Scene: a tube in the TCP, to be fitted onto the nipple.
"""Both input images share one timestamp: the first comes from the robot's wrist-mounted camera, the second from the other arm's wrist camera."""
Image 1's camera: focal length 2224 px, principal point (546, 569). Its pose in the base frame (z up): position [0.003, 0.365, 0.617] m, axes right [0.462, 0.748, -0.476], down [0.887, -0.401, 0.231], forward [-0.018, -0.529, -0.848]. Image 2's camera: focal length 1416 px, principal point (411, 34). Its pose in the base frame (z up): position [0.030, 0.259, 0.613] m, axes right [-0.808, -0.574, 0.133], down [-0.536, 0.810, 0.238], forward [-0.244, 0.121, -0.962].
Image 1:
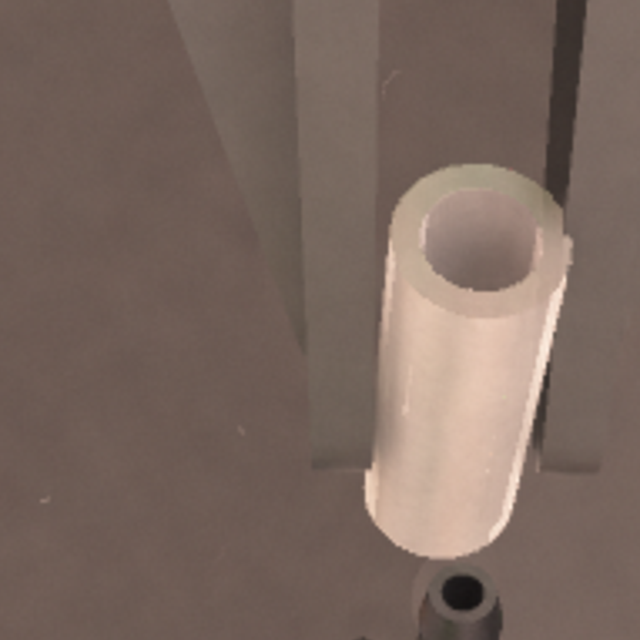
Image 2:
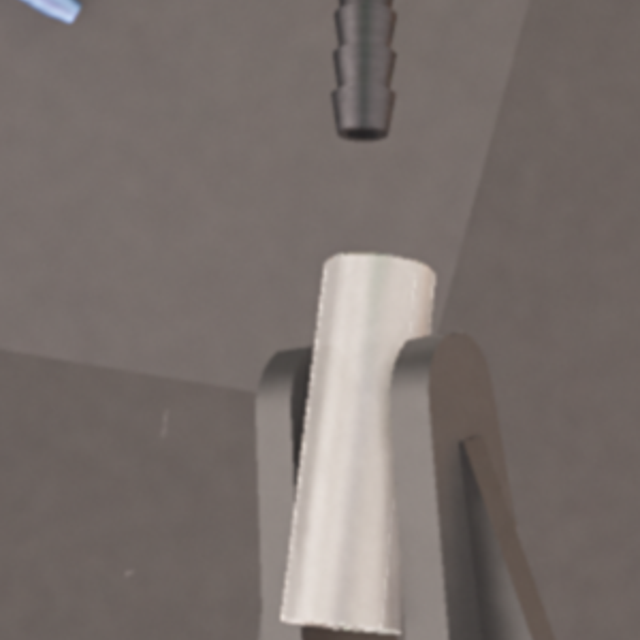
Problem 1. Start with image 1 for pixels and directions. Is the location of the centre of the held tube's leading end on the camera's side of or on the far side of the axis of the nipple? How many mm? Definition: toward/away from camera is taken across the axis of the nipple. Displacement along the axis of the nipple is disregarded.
0.0 mm
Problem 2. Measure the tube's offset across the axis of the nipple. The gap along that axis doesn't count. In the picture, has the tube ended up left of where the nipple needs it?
Yes
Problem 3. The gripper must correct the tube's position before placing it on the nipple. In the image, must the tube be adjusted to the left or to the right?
To the right
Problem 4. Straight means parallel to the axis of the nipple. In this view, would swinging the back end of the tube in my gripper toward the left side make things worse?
No
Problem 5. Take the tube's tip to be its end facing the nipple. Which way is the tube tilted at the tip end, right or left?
Left
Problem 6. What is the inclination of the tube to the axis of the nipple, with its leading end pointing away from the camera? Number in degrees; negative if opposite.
5.1
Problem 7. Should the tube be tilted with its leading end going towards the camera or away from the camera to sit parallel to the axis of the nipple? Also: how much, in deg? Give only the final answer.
5.1° towards
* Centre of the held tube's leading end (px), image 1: (439, 493)
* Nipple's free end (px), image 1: (463, 592)
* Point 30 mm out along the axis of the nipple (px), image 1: (486, 315)
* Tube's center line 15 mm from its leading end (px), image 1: (460, 368)
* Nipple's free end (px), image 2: (362, 134)
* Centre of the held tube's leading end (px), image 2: (380, 267)
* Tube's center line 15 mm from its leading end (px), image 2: (360, 453)
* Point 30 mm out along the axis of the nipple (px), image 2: (354, 497)
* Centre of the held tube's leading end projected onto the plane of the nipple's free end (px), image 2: (382, 131)
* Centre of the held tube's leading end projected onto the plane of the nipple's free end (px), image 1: (433, 590)
